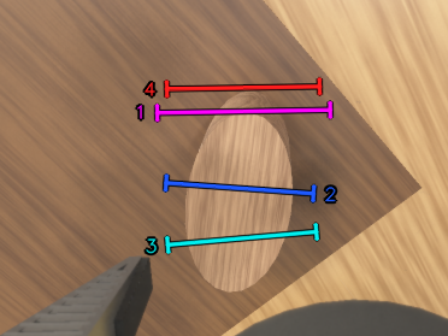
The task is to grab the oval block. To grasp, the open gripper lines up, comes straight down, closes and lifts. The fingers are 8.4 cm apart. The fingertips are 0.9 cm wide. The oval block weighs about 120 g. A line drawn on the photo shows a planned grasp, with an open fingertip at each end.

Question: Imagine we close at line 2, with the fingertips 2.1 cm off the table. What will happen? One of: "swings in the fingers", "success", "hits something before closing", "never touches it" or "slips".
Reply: success
